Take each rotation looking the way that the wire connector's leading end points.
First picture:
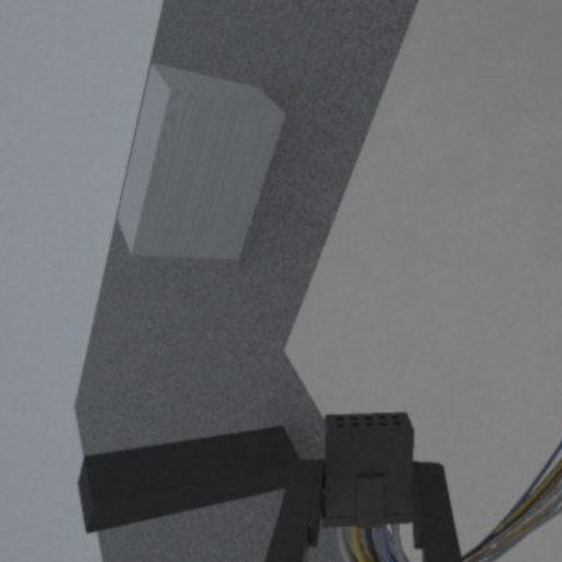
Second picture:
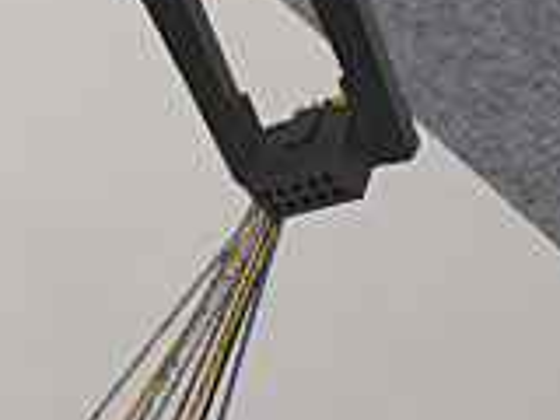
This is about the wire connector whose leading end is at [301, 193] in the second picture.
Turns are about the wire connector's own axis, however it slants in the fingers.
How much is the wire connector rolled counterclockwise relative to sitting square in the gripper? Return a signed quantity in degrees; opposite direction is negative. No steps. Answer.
-8
